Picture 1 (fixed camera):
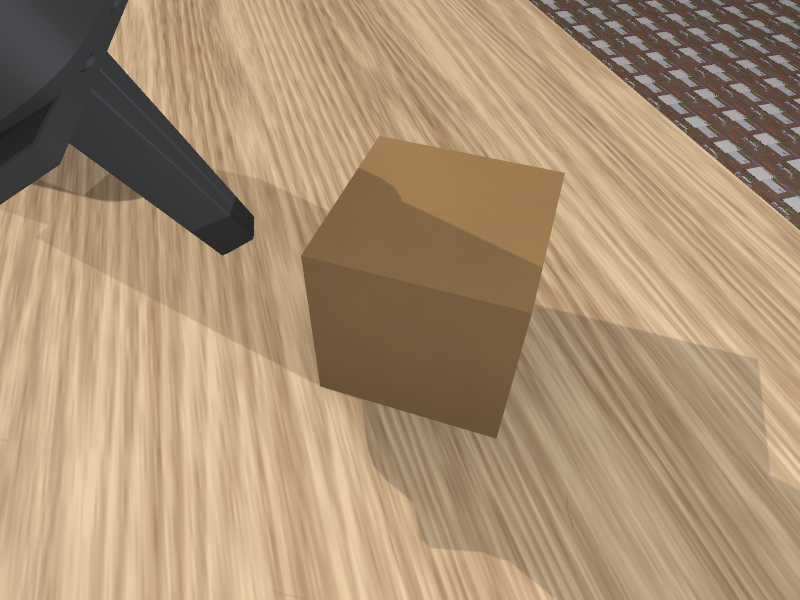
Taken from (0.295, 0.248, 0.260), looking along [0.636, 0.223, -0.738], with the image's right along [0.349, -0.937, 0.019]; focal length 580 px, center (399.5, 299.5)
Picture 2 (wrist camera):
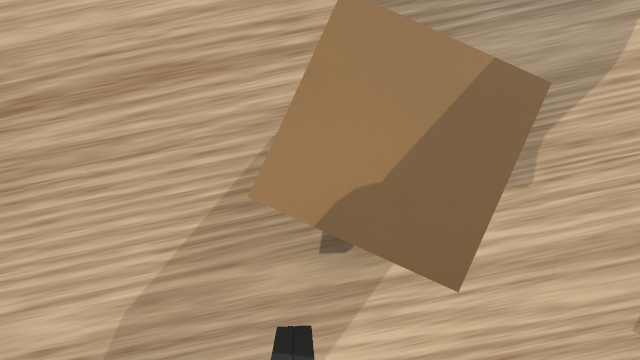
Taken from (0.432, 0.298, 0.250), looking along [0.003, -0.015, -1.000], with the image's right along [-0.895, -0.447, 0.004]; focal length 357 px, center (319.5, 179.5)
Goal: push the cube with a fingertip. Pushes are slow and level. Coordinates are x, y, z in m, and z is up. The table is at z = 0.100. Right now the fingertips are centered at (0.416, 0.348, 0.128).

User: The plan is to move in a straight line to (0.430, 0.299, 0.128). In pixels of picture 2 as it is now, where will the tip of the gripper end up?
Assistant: (320, 189)

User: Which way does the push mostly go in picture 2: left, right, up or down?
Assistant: up

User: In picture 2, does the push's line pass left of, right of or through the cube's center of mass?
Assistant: Left of it

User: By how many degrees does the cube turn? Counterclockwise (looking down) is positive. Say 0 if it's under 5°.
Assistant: -13
